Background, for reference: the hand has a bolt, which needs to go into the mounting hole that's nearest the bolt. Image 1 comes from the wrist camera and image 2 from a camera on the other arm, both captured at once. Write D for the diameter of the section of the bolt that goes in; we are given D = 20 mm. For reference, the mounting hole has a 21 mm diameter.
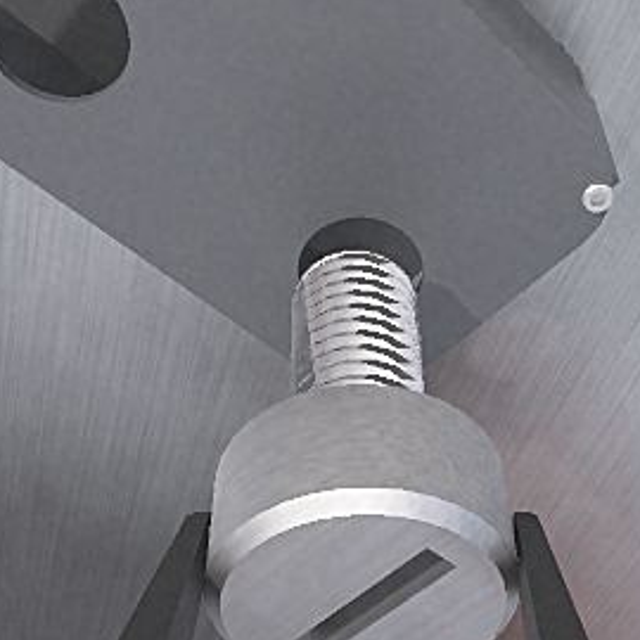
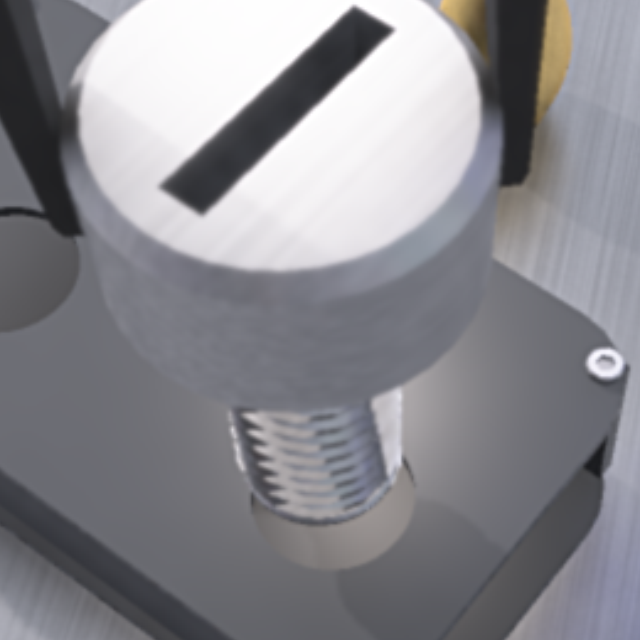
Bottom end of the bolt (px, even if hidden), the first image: (355, 298)
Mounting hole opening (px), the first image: (360, 272)
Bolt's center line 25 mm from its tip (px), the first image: (358, 401)
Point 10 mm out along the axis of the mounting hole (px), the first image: (360, 308)
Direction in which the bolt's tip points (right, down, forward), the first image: [-0.05, -0.71, 0.70]
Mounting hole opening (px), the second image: (333, 494)
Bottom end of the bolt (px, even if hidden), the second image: (320, 457)
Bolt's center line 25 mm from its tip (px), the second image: (308, 346)
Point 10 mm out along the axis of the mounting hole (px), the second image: (327, 457)
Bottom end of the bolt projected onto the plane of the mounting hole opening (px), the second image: (326, 489)
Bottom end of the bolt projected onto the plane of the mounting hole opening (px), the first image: (355, 267)

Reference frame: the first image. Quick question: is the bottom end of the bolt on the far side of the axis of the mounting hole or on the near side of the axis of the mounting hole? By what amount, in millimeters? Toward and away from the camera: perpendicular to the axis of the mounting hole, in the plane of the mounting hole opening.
1 mm to the near side

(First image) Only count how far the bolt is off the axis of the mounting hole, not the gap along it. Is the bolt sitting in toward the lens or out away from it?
in

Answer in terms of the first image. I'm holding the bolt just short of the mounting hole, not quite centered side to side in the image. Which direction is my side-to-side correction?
Rightward.

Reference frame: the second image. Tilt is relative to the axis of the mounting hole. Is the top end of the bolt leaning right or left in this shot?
Right.

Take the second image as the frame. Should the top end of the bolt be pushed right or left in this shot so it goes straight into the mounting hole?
Left.
